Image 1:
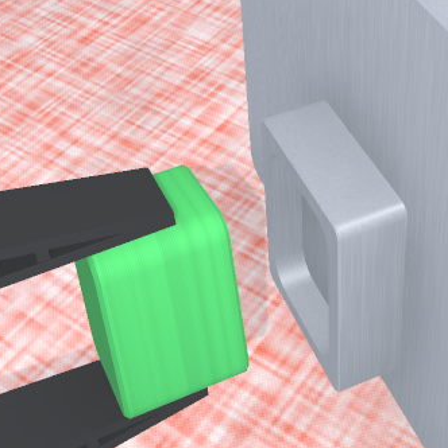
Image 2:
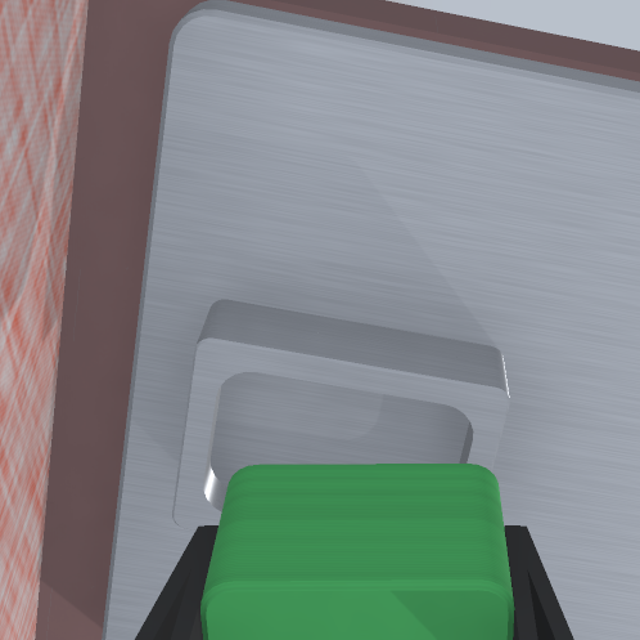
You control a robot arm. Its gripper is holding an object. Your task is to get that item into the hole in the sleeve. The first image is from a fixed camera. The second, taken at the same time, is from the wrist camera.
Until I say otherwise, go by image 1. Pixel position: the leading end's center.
(217, 266)
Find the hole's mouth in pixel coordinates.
(299, 256)
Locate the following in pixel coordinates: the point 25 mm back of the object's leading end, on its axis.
(105, 307)
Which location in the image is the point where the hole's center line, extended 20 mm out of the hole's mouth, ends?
(215, 286)
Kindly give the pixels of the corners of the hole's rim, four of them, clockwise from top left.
(268, 142), (328, 234), (329, 368), (275, 274)
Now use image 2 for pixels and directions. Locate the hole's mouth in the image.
(336, 461)
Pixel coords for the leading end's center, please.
(364, 531)
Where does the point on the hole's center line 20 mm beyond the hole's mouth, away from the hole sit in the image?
(328, 533)
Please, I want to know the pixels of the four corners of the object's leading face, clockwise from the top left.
(232, 466), (493, 464), (489, 593), (243, 594)
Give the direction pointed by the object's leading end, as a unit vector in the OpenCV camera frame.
[-0.01, -0.42, 0.91]
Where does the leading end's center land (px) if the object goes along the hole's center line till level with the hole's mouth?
(369, 463)
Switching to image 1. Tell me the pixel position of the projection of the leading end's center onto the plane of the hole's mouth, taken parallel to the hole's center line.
(297, 237)
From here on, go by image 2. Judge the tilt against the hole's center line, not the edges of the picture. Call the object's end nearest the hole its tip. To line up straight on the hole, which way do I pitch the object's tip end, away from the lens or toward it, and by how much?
Away from the lens, 2°
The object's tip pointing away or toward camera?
toward
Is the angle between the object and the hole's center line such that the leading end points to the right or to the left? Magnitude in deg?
left, 1°
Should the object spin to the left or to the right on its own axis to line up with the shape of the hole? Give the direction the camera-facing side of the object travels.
right
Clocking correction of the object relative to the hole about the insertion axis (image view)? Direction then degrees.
CW 11 deg
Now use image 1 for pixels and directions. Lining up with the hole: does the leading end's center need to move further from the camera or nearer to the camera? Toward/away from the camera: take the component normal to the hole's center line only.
further
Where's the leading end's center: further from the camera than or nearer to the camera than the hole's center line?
nearer
